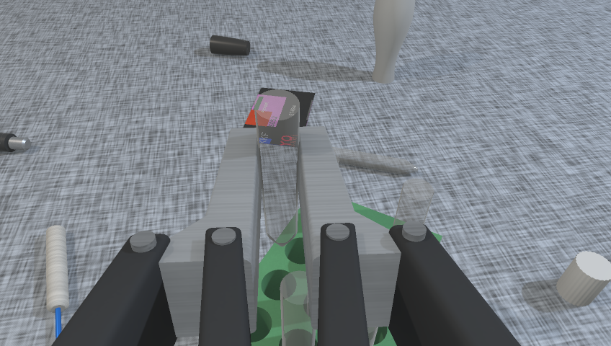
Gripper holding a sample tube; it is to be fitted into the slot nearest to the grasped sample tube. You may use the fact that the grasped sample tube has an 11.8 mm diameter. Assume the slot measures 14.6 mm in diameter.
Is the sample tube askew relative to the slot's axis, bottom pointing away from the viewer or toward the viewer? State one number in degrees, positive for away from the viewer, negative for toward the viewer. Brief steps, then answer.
If it were straight, the sample tube would be seen about 38° from end-on
It's seen about 29° from end-on
Its top leans 38 - 29 = 9° toward the viewer, so its bottom points away from the viewer
=> 9
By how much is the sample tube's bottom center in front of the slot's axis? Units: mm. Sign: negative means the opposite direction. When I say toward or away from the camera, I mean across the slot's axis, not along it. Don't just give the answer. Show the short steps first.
Bottom at (282, 243), slot at (278, 284)
Gap along the axis ≈ 20.2 mm
Pushed straight in, it lands at (283, 273)
Its miss has a component of 11.0 px away from the viewer
Scale that way ≈ 2.06 px/mm
Offset = 11.0 / 2.06 = 5.3 mm
=> -5.3
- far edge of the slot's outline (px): (278, 269)
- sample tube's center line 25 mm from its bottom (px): (280, 207)
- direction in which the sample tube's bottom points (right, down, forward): [-0.02, 0.62, 0.78]
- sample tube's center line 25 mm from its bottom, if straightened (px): (280, 198)
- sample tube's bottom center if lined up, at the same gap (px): (277, 254)
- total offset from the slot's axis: 5.7 mm
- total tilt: 9 degrees
